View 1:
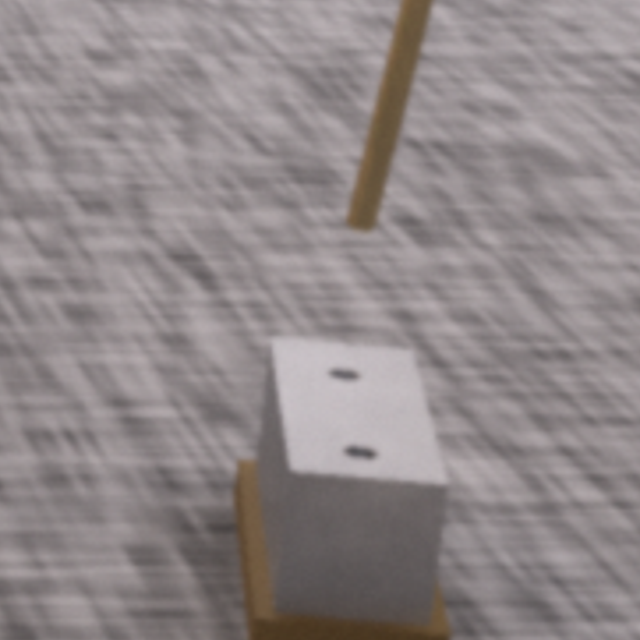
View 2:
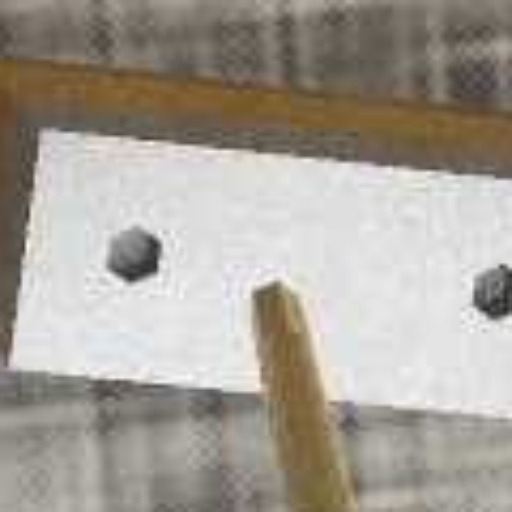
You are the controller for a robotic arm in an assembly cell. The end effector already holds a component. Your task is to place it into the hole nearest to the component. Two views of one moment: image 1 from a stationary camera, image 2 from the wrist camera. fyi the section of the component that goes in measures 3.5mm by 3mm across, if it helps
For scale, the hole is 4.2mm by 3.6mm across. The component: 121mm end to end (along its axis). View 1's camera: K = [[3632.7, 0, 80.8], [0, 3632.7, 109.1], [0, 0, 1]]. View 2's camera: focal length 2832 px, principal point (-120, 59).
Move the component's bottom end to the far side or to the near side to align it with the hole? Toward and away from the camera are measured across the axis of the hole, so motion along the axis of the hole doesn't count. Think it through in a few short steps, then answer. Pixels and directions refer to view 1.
View 1: tip at (359, 227), hole at (360, 452)
View 2: tip at (273, 305), hole at (134, 255)
Let g be the gap along the axis, d the offset away from view 1's camera, and s the offset to the right in view 1
s ≈ -3.1 mm
In view 1 it looks 24.9 mm out along the axis: 0.94 g + 0.33 d = 24.9
In view 2 it looks 8.1 mm out along the axis: 0.28 g + 0.78 d + 0.56 s = 8.1
Solving: g = 25.2 mm, d = 3.5 mm
=> near side
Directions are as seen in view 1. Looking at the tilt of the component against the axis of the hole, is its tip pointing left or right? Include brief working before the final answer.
Tip at (359, 227)
20 mm back along its center line: (401, 65)
If it were straight, that would be at (380, 54)
The difference has a component of 22.1 px right
At about 9.11 px/mm, that's 22.1 / 9.11 = 2.4 mm
Its back end leans asin(2.4 / 20) = 7° that way, so its tip points left
=> left
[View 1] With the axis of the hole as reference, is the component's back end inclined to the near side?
yes
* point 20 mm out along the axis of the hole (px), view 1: (380, 283)
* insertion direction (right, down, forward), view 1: [-0.09, 0.96, 0.25]
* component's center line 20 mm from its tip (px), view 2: (300, 417)
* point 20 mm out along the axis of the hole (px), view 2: (192, 320)
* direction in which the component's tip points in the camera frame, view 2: [0.06, -0.23, 0.97]
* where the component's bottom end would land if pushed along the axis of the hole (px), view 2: (191, 224)
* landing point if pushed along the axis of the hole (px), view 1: (335, 438)
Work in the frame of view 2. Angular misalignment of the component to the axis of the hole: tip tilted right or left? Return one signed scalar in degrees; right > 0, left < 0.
9
